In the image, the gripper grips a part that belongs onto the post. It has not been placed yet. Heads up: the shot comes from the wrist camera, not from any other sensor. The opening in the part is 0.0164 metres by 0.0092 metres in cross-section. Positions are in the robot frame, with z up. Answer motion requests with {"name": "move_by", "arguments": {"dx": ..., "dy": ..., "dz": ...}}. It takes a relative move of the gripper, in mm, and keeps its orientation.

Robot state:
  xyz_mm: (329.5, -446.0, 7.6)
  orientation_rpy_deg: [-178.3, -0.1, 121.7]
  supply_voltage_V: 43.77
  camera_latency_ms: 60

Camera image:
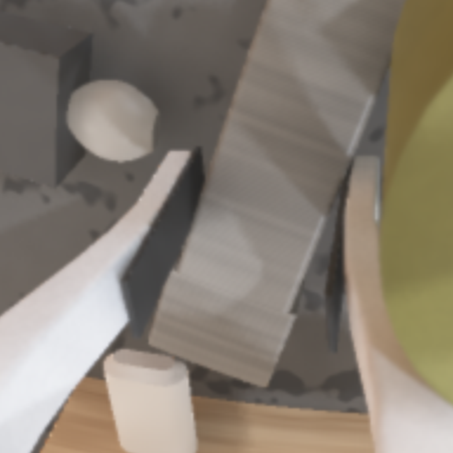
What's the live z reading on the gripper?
7.6
